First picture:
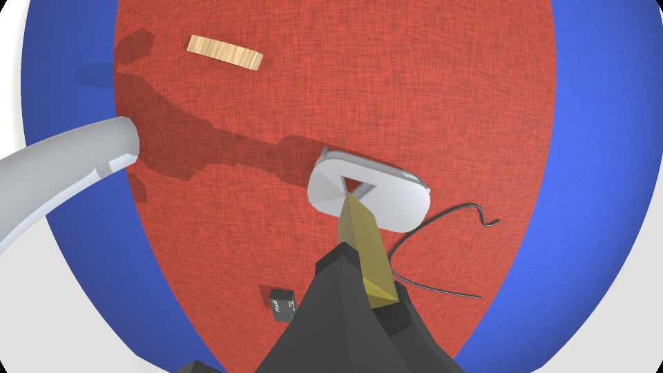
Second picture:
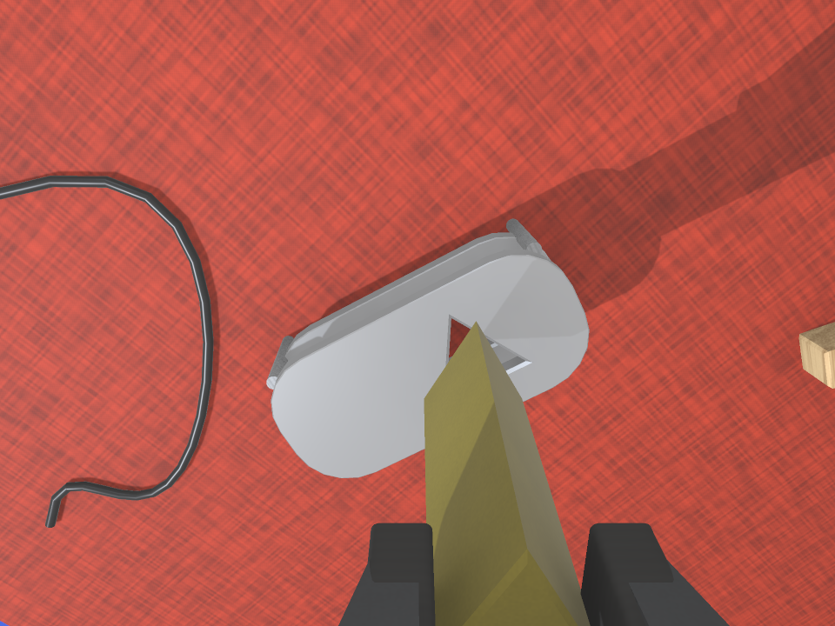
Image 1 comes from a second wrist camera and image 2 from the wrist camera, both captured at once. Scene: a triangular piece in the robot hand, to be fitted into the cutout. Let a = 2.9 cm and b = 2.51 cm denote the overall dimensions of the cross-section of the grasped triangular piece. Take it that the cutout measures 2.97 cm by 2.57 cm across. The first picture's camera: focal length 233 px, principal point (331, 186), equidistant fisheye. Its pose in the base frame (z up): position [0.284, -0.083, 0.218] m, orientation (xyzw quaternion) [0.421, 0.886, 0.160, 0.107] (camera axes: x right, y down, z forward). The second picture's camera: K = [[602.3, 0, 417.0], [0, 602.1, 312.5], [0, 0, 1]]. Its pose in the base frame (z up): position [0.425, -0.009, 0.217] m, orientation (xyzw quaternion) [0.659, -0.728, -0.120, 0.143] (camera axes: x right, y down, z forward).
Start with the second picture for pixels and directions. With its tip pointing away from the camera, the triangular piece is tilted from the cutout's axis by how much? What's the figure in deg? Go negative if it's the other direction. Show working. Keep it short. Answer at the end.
If it were straight, the triangular piece would be seen about 28° from end-on
It's seen about 29° from end-on
Its rear end leans 29 - 28 = 1° farther from the camera, so its tip points closer to the camera
=> -1
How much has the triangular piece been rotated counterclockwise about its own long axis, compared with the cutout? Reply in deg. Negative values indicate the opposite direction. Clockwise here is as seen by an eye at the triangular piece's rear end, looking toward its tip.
-28
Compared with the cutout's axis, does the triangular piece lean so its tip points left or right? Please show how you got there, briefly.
Tip at (473, 372)
50 mm back along its center line: (493, 483)
If it were straight, that would be at (505, 477)
The difference has a component of 13.2 px left
At about 4.66 px/mm, that's 13.2 / 4.66 = 2.8 mm
Its rear end leans asin(2.8 / 50) = 3° that way, so its tip points right
=> right
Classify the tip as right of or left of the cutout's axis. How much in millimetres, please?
1.3 mm left
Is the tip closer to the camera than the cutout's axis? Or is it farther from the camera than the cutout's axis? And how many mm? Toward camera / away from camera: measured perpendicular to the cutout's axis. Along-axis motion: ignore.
7.2 mm closer
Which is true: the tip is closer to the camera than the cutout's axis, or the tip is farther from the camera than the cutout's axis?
closer
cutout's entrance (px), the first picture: (355, 190)
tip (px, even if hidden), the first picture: (353, 209)
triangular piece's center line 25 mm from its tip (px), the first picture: (356, 227)
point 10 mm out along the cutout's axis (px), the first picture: (355, 195)
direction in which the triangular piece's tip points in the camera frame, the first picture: [0.00, -0.39, 0.92]
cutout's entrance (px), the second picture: (475, 361)
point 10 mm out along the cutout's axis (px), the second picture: (479, 375)
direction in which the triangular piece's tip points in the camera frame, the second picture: [0.00, -0.39, 0.92]
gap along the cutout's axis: 20.0 mm
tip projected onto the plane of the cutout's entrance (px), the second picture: (465, 343)
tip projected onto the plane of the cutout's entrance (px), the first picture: (352, 198)
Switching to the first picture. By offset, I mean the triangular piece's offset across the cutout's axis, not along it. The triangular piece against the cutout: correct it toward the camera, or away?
toward the camera
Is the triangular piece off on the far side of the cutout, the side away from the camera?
Yes
